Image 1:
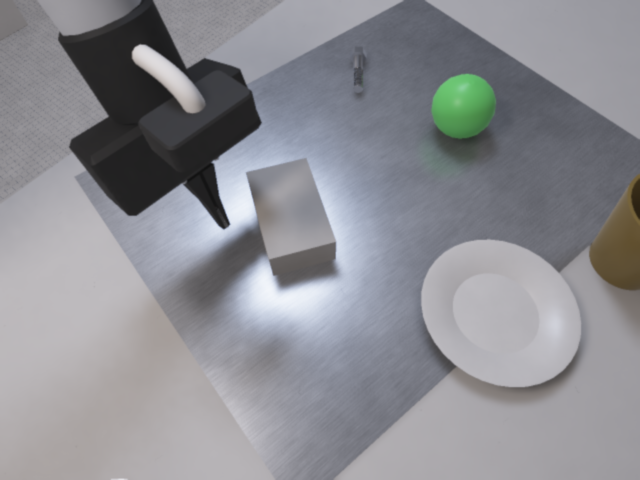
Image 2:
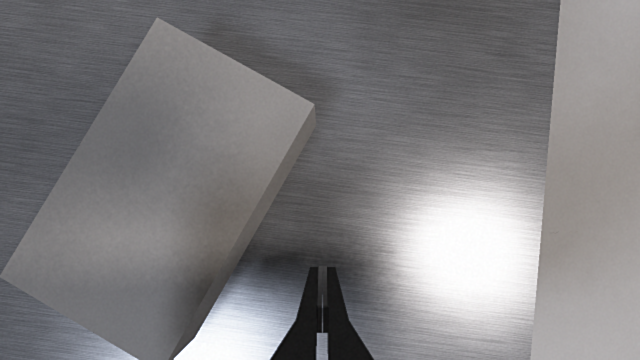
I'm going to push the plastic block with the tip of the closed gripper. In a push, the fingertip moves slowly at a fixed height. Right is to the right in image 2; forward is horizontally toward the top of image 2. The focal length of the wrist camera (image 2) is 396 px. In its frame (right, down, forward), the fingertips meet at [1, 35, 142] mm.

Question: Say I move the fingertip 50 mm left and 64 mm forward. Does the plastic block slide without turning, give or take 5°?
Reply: No.
